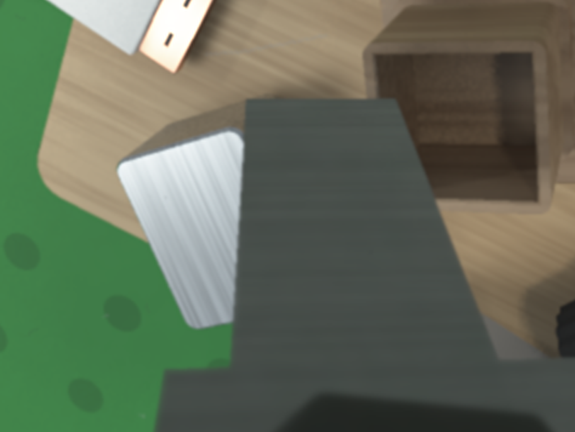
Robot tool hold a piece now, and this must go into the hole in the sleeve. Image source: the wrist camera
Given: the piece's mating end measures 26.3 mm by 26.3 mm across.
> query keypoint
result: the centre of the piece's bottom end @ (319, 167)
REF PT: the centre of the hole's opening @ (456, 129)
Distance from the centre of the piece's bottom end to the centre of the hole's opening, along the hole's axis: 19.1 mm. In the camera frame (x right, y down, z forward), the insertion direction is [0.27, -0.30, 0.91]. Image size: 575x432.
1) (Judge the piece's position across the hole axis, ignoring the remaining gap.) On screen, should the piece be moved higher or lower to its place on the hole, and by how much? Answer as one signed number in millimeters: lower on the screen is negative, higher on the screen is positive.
+2.4 mm

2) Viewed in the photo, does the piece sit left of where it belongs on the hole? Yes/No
Yes

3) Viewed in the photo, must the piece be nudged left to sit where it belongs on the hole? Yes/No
No

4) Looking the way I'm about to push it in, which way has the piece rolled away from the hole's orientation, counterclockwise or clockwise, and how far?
Clockwise, 8°.

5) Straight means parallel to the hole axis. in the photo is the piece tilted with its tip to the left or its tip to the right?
left

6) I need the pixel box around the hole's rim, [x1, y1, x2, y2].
[374, 53, 538, 203]

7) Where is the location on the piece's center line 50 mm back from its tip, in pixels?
(340, 322)

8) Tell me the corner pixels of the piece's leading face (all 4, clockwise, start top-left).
(245, 98), (395, 98), (388, 232), (245, 234)

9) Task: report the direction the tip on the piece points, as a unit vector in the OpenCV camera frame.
[-0.10, -0.31, 0.95]

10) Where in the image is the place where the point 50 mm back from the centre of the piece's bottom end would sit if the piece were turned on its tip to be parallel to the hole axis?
(198, 318)

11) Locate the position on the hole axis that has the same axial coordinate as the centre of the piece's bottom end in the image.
(436, 168)

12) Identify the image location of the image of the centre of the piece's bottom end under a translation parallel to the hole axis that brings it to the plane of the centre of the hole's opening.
(349, 129)
